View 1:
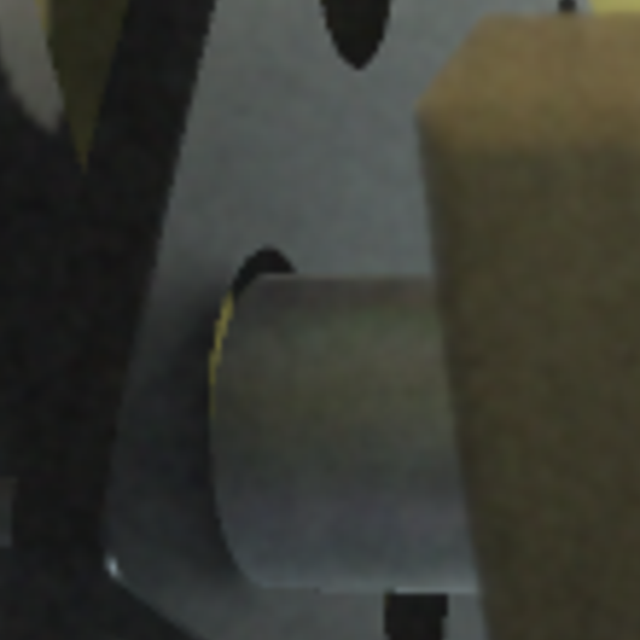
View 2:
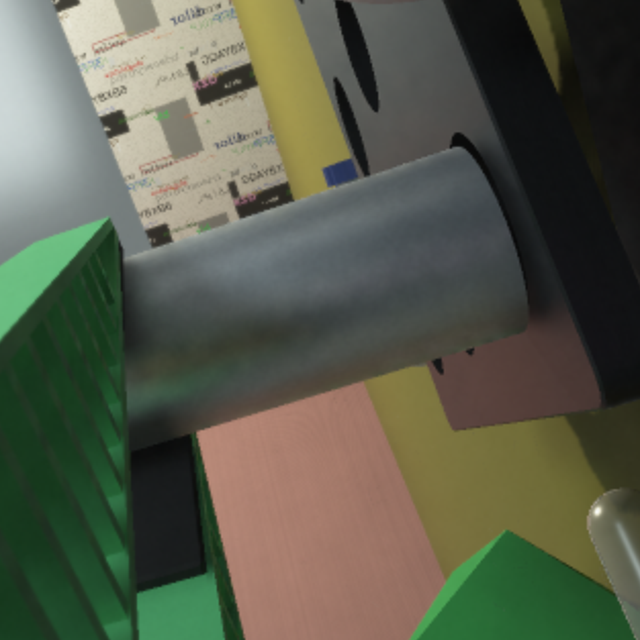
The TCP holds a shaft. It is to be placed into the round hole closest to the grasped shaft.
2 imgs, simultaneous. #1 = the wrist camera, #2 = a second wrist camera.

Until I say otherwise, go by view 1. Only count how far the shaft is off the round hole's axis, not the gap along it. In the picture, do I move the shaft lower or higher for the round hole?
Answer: Move it higher in the picture.

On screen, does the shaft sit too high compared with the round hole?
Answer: No

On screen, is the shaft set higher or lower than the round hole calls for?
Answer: lower

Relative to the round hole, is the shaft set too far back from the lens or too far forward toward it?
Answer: Too far forward toward the lens, 3.3 mm.
